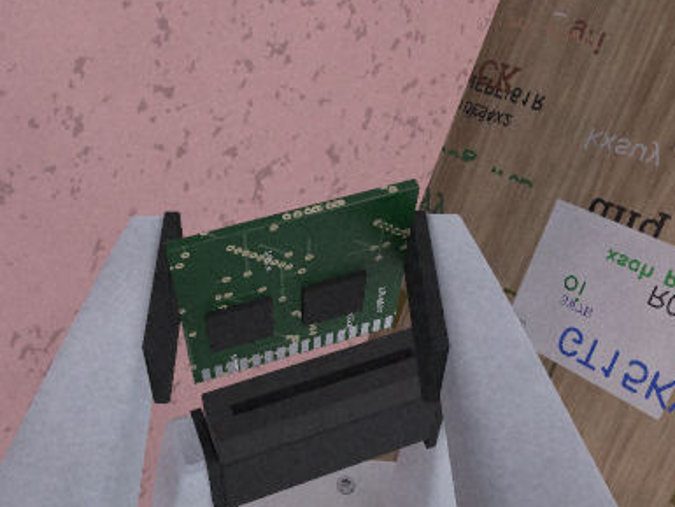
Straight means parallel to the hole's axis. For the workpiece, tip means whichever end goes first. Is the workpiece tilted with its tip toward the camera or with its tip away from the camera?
It's tilted 6.0° with its tip away from the camera.

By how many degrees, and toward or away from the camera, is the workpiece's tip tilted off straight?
6.0 degrees, away from the camera.

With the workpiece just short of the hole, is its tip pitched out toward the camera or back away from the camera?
Back away from the camera

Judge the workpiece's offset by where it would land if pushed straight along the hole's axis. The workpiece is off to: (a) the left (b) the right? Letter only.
a

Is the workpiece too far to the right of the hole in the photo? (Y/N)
N

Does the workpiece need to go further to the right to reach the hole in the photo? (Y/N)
Y

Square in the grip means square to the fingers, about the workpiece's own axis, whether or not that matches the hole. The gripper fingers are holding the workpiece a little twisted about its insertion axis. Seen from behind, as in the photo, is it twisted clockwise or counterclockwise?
Counterclockwise

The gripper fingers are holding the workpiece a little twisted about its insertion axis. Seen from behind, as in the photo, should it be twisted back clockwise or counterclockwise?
Clockwise

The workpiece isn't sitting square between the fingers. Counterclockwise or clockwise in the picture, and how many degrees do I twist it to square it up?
Clockwise, 17.8°

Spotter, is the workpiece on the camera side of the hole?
Yes

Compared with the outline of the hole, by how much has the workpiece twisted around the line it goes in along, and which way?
Clockwise, 2.5°.

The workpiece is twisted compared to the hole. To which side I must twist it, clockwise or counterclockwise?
Counterclockwise
